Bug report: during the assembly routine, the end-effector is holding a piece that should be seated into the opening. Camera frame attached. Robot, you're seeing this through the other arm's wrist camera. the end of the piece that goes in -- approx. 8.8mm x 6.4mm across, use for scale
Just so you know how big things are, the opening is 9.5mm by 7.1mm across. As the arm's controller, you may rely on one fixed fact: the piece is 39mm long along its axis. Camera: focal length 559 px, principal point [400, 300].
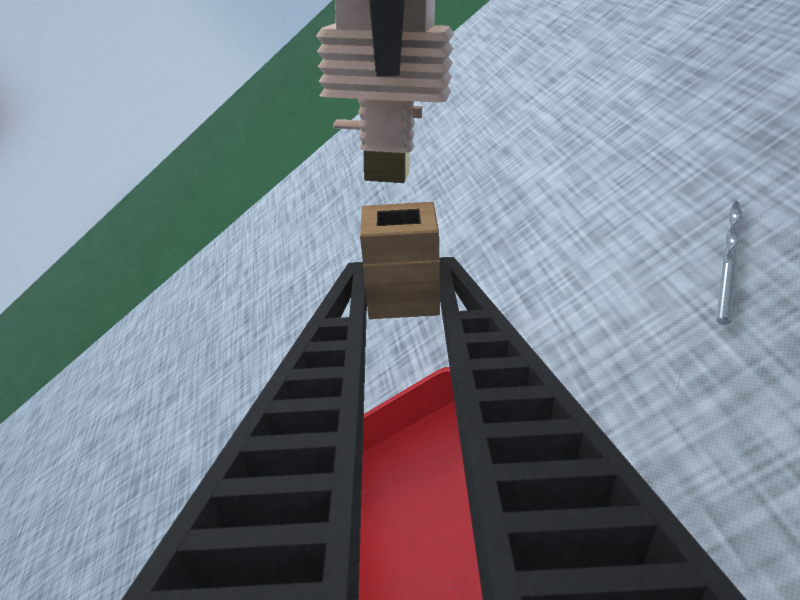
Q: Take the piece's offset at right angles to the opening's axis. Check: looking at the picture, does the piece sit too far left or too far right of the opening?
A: Too far left
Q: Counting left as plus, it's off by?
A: 2 mm
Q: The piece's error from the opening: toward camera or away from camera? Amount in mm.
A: Toward camera, 4 mm.
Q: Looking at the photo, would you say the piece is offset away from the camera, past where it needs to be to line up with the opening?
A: No
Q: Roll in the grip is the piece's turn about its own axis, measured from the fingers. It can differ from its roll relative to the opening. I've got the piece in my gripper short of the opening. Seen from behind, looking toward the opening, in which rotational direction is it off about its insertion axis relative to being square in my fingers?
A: Clockwise
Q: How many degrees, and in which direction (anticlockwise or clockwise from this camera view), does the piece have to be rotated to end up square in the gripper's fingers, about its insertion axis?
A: 14°, anticlockwise
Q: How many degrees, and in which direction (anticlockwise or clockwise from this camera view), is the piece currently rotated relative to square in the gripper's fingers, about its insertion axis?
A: 14°, clockwise
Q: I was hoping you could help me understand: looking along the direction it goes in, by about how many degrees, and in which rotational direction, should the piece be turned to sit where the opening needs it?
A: 11° counterclockwise
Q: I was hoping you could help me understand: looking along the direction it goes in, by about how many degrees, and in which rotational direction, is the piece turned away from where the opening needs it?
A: 11° clockwise
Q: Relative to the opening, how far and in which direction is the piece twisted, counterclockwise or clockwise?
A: It's twisted 11° clockwise.
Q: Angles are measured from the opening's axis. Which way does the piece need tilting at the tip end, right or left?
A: Right
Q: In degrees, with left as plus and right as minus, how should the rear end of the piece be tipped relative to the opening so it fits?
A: +4°
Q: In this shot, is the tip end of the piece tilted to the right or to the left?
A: It's tilted to the left.
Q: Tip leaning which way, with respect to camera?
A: Toward the camera.
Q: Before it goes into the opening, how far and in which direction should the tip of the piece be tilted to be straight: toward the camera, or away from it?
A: 4° away from the camera
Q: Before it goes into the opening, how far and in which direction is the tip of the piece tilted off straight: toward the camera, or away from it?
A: 4° toward the camera
